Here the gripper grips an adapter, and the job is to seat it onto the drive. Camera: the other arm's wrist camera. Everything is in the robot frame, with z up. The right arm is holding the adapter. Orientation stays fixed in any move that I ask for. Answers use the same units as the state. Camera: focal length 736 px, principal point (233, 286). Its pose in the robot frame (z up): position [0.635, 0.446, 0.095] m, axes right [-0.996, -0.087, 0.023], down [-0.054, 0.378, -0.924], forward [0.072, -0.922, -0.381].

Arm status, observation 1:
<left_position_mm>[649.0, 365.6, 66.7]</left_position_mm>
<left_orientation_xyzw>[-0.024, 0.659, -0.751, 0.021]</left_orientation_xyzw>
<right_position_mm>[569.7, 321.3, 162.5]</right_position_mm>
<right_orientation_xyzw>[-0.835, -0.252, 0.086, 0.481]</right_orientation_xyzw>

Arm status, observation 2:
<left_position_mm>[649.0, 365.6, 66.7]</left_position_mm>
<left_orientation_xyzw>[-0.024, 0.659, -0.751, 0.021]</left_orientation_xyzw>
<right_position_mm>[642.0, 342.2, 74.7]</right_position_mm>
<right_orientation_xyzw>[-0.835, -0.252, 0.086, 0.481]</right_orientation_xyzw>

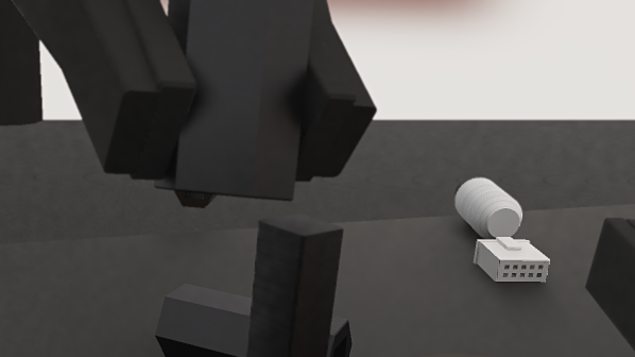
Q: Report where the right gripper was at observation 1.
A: [569.7, 321.3, 162.5]
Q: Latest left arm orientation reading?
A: [-0.024, 0.659, -0.751, 0.021]
